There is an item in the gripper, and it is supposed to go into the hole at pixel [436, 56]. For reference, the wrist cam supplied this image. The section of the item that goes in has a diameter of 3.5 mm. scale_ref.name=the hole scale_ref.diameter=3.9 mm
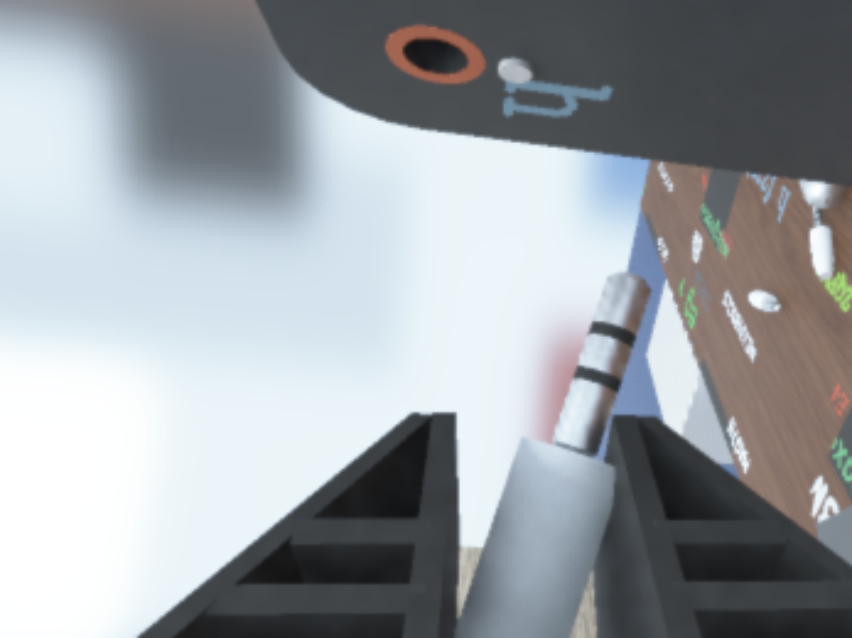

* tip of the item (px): (631, 278)
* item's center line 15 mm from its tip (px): (567, 467)
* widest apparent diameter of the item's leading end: 32 px
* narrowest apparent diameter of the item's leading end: 10 px
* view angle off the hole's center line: 61°
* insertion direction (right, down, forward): [0.09, -0.99, 0.06]
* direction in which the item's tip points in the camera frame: [0.32, -0.94, 0.10]
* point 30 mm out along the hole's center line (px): (384, 566)
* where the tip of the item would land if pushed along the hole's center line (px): (640, 161)
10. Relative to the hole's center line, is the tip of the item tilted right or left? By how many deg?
14° right
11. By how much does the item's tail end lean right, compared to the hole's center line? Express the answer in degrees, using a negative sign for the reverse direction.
-14
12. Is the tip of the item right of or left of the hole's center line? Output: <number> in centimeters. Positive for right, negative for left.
1.42
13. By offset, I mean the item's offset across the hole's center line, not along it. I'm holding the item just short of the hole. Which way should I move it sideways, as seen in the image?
Left.
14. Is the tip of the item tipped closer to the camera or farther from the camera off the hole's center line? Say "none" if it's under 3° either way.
none
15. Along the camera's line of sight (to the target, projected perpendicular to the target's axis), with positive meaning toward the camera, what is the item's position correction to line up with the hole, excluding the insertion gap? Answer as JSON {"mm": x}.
{"mm": 11.5}
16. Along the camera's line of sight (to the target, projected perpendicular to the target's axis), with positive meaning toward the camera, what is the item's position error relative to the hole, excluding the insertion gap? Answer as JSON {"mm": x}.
{"mm": -11.5}
